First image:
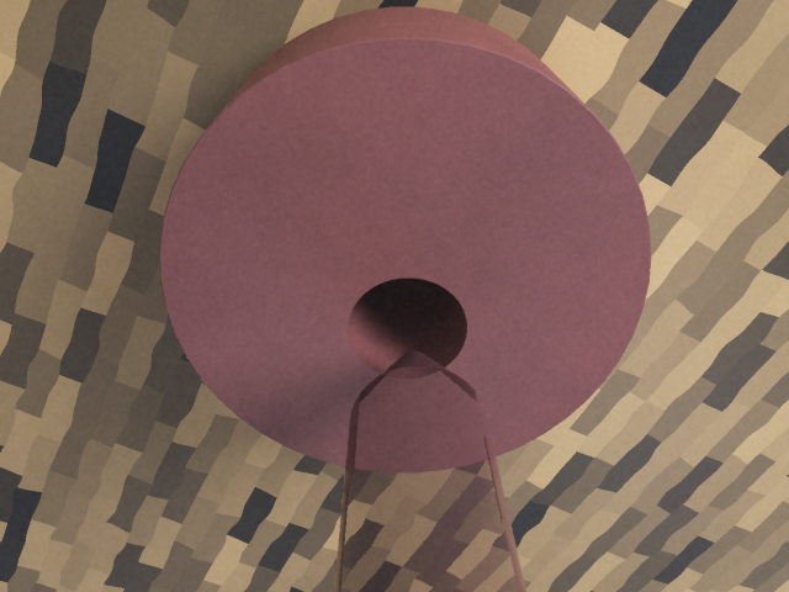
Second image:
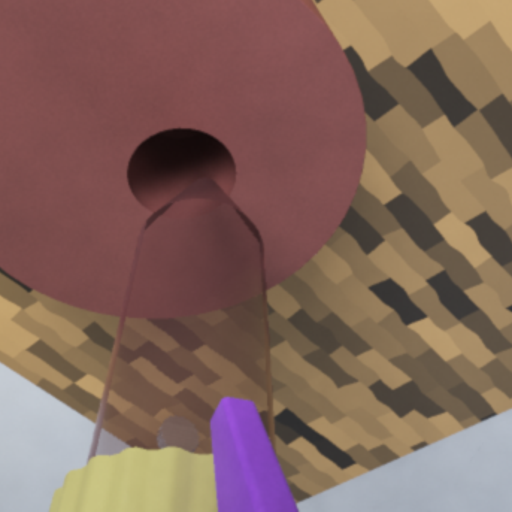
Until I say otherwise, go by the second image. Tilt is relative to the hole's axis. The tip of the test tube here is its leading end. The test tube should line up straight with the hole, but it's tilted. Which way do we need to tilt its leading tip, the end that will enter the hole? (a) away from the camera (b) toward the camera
b
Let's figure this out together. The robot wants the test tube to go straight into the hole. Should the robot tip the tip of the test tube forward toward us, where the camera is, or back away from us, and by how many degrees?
Forward toward us, 2 degrees.
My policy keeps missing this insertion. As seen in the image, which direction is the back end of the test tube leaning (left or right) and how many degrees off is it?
Left, 5 degrees
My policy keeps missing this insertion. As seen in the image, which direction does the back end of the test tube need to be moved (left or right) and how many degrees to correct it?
Right, 5 degrees
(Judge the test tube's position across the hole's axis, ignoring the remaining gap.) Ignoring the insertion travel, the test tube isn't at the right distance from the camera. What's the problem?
It's too far from the camera.
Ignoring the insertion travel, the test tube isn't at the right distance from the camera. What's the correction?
Bring it closer to the camera.
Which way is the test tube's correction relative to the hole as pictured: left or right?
Left
